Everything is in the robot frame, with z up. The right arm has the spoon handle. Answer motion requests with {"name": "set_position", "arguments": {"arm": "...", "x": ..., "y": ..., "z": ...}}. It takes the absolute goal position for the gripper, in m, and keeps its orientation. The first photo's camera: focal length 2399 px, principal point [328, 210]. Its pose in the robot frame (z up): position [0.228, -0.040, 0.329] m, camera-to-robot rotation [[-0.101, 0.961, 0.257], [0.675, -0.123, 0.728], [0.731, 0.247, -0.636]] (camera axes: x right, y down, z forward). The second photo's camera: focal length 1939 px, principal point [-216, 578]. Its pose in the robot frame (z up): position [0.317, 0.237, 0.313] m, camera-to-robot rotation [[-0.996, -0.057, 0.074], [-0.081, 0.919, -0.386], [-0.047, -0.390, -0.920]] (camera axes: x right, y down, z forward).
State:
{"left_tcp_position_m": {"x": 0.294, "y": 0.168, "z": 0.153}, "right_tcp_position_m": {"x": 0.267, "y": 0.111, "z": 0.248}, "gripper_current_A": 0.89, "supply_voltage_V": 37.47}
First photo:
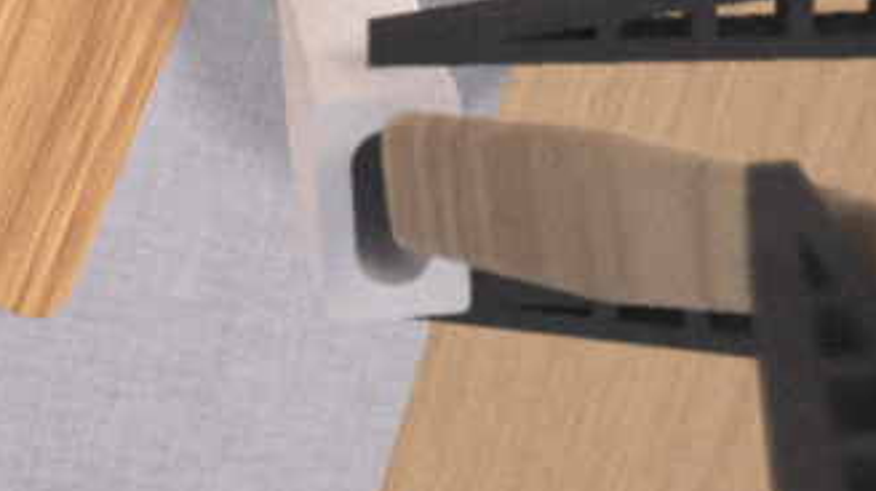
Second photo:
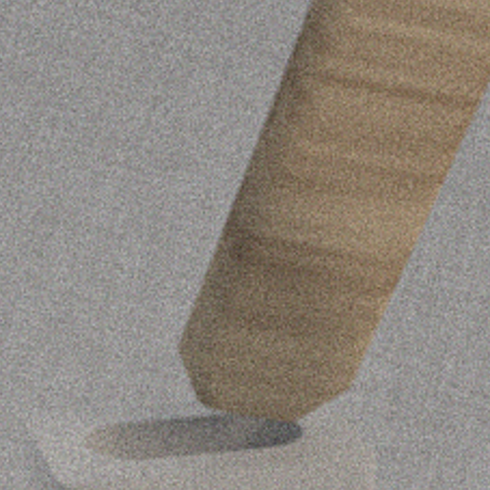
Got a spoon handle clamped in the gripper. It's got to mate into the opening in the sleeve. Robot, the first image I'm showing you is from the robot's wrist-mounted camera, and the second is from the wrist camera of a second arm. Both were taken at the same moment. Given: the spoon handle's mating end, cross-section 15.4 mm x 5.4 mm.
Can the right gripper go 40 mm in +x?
{"name": "set_position", "arguments": {"arm": "right", "x": 0.307, "y": 0.111, "z": 0.248}}

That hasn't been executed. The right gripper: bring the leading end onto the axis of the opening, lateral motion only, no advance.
{"name": "set_position", "arguments": {"arm": "right", "x": 0.271, "y": 0.111, "z": 0.248}}
